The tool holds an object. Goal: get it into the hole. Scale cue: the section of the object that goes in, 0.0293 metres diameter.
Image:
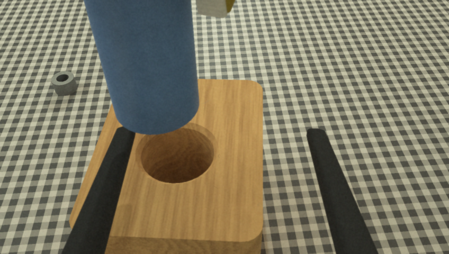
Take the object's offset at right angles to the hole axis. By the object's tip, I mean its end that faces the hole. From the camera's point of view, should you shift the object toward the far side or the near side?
The far side
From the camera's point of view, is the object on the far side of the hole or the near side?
The near side
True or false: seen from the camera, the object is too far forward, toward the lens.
True
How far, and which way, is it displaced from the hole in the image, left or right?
4.6 mm left
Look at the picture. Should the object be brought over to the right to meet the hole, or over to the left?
right
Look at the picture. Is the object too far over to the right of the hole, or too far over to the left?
left
